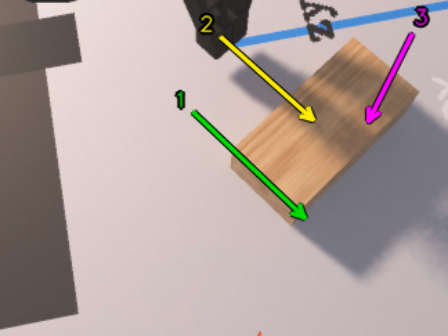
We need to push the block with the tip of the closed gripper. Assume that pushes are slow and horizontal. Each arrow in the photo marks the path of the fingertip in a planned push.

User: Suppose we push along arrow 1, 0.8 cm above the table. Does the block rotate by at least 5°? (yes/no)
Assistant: yes
